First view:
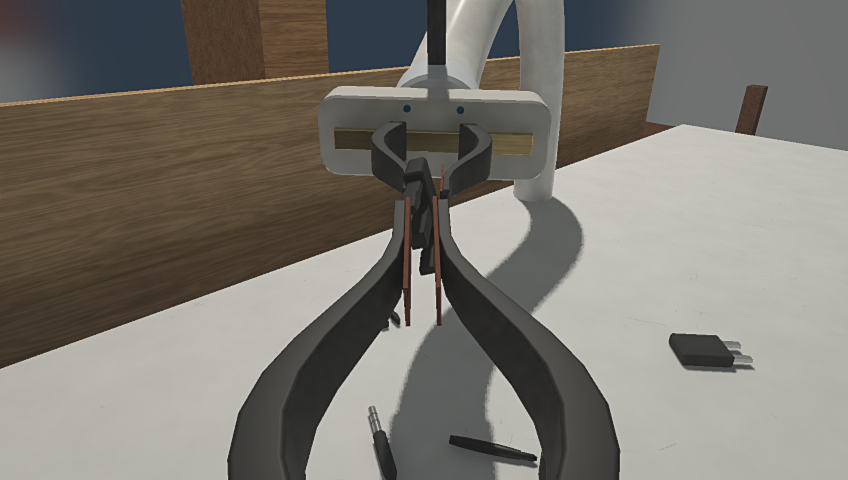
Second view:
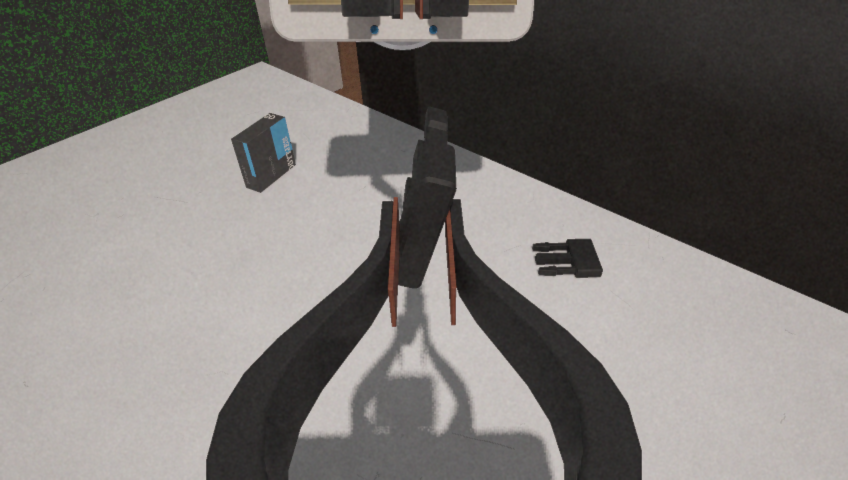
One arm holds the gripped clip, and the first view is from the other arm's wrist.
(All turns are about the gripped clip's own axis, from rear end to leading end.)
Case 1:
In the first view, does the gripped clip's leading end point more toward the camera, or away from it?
toward
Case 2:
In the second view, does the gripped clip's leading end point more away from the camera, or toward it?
away
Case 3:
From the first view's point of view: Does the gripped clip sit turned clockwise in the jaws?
no
